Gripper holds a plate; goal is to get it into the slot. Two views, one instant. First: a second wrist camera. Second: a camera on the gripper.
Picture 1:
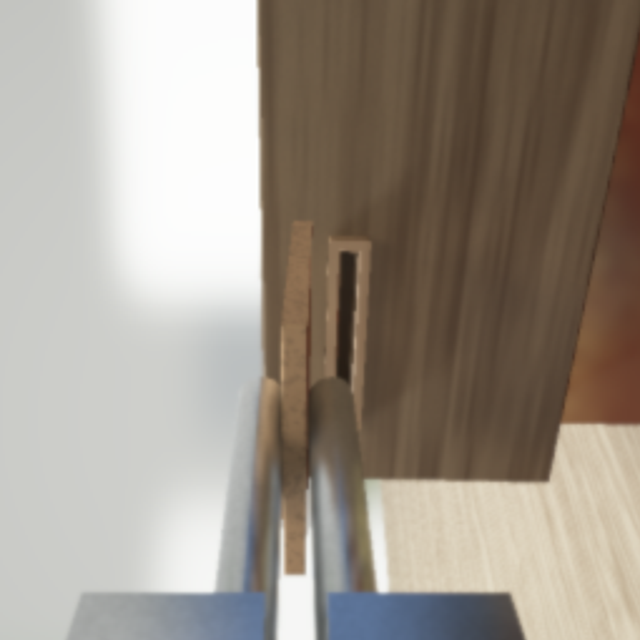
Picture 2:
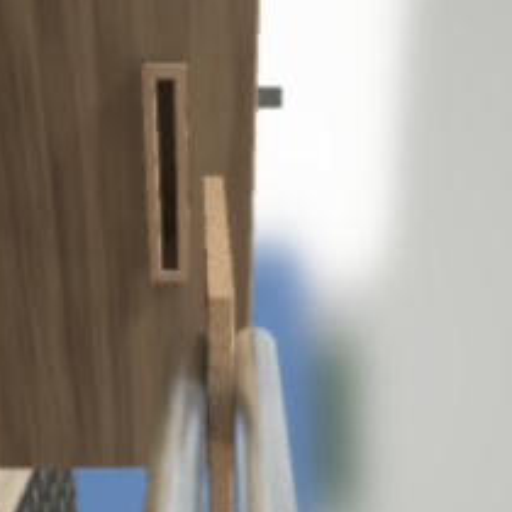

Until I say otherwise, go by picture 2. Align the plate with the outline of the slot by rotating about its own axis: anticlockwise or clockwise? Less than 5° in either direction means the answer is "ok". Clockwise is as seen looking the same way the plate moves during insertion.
ok

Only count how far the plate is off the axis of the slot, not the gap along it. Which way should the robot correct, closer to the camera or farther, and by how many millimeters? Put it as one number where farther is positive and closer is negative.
-11.5 mm

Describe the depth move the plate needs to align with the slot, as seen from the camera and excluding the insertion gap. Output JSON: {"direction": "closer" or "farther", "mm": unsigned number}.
{"direction": "closer", "mm": 11.5}

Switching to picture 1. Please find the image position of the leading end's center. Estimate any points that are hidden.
(302, 326)

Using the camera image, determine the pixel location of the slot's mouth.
(345, 341)

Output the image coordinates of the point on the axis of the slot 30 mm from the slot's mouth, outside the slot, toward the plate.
(350, 415)

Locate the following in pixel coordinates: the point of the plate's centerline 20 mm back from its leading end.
(299, 376)

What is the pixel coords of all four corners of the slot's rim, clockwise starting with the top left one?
(340, 252), (358, 252), (350, 421), (334, 421)

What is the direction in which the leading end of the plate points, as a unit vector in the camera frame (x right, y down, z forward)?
[0.03, -0.49, 0.87]

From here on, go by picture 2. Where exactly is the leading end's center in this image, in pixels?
(213, 277)

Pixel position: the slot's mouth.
(167, 181)

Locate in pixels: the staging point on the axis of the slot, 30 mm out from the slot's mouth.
(161, 238)

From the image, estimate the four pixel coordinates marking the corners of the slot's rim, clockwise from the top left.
(154, 79), (173, 79), (178, 271), (161, 271)

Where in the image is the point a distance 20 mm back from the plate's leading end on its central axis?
(216, 331)

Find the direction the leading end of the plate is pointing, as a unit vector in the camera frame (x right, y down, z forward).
[-0.03, -0.53, 0.85]

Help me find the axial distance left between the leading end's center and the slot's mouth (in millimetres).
19.1

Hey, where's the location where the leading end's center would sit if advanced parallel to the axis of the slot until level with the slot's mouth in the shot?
(211, 238)

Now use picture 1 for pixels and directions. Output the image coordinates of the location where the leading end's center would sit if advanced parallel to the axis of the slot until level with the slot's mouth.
(304, 286)

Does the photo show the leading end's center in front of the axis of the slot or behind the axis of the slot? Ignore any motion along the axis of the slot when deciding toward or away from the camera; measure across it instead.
In front
